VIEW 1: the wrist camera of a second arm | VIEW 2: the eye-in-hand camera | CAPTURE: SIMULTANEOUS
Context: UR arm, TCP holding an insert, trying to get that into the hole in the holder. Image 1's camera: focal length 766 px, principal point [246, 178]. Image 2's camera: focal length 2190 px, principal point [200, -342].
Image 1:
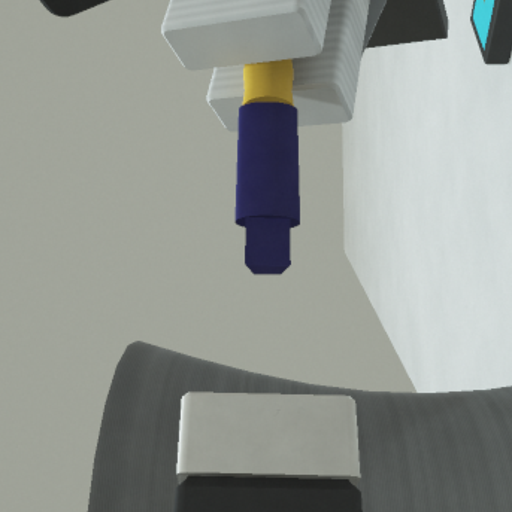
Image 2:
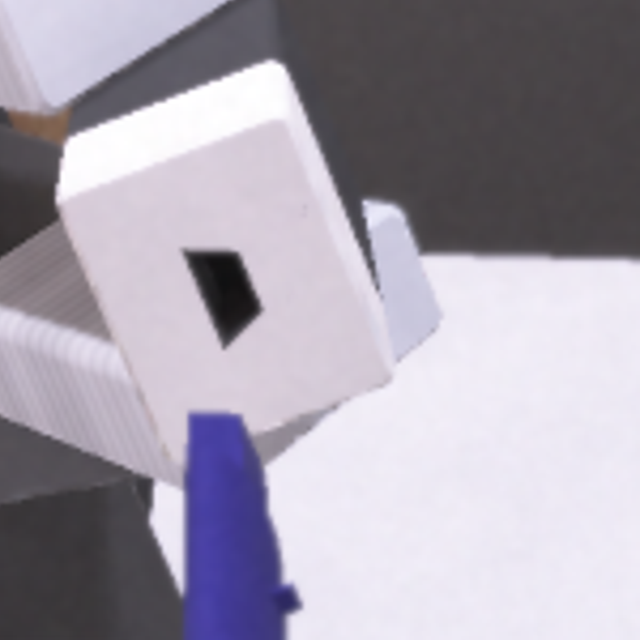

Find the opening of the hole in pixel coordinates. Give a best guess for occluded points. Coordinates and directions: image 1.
[266, 414]
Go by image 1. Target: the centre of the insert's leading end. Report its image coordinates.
[267, 270]
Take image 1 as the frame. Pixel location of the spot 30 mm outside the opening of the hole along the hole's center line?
[268, 166]
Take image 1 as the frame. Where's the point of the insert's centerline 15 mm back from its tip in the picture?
[267, 160]
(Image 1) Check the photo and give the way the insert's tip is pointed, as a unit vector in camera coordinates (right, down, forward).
[-0.02, 0.82, -0.57]
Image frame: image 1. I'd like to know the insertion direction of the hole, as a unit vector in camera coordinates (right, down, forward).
[-0.02, 0.82, -0.57]
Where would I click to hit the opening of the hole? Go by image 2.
[226, 290]
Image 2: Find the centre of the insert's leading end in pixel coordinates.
[231, 450]
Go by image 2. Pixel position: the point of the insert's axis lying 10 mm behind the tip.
[235, 581]
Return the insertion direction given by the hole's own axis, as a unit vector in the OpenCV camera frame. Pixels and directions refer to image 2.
[0.00, -0.15, 0.99]
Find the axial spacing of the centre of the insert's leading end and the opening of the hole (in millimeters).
15.9
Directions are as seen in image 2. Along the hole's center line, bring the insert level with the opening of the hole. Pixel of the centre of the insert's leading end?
[225, 290]
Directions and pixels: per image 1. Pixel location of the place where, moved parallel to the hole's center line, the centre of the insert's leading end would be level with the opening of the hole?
[266, 414]
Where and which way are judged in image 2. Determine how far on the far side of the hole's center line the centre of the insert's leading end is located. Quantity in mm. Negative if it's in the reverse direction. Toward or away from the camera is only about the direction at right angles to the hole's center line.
0.0
